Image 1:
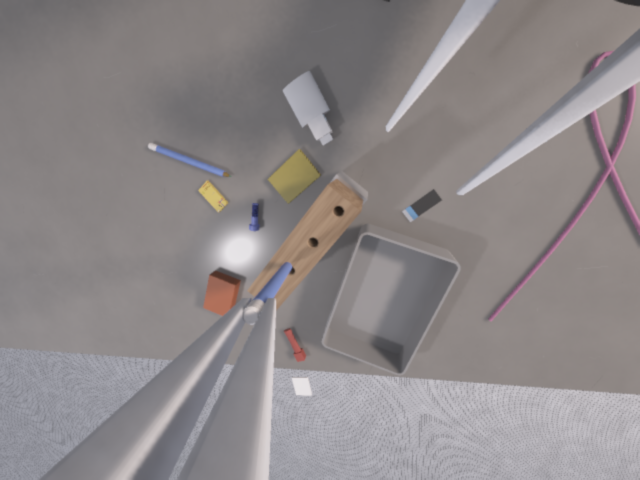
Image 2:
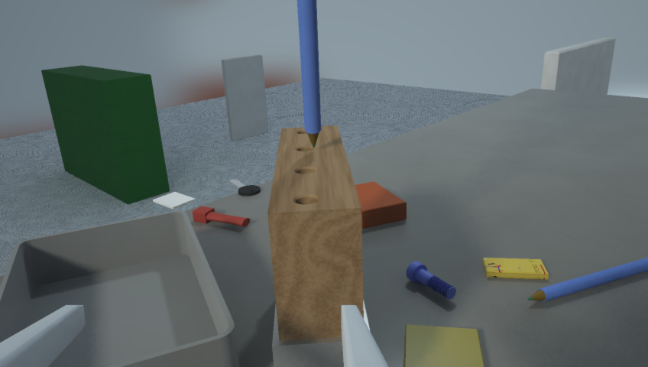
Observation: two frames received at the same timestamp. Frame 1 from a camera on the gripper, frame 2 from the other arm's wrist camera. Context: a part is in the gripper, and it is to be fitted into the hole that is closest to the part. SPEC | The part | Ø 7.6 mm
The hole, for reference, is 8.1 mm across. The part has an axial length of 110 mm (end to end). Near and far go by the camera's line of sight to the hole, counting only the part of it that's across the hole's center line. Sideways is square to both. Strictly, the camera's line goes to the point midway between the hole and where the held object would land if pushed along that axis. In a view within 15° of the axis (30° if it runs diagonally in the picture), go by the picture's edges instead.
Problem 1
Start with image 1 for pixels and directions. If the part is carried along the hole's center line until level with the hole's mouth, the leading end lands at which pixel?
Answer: (289, 263)
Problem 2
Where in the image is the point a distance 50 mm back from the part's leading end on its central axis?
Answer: (277, 279)
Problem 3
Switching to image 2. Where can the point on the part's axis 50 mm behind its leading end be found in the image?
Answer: (308, 42)
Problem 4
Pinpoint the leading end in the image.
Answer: (313, 147)
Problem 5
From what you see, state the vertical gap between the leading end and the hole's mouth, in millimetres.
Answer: 1.8 mm
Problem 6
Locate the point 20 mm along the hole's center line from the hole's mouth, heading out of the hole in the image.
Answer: (302, 106)
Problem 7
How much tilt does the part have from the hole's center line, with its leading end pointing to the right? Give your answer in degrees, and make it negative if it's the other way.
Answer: 0
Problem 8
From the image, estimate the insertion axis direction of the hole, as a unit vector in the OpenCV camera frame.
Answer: [0.04, 0.94, 0.34]
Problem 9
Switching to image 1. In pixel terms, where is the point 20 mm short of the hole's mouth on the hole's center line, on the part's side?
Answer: (282, 281)
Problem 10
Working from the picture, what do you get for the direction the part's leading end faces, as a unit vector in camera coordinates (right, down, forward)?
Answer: [0.02, -0.07, 1.00]
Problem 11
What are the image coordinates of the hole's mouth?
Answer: (290, 270)
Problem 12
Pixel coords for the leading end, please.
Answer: (288, 264)
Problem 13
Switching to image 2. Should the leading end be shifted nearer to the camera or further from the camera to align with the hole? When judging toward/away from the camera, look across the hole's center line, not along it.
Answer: Further
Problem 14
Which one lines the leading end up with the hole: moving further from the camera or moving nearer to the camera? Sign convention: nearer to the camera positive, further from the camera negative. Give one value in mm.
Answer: -4.9
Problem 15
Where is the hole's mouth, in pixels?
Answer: (305, 148)
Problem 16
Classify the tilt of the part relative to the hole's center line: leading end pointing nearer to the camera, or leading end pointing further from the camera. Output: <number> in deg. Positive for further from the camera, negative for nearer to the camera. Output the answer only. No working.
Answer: 16
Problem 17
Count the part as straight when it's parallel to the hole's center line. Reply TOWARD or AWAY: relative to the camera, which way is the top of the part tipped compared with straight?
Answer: TOWARD
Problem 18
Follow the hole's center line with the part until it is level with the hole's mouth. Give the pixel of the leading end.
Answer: (314, 150)
